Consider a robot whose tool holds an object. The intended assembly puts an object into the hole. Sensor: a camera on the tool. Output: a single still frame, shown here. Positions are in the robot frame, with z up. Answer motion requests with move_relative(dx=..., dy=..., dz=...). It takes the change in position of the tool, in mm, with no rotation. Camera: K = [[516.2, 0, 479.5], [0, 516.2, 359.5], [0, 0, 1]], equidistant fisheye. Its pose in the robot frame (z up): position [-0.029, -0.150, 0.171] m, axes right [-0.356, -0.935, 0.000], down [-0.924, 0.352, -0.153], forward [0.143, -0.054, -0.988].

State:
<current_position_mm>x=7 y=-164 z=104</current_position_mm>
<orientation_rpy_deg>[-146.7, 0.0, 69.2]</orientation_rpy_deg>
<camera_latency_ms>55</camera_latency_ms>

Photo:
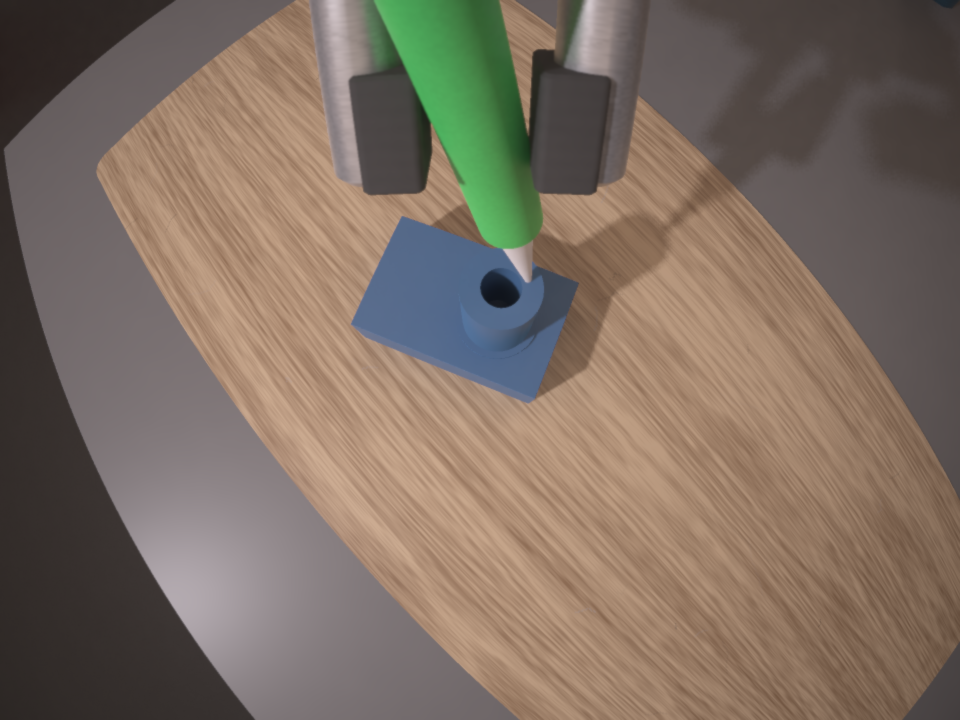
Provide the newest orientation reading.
[-146.7, 0.0, 69.2]
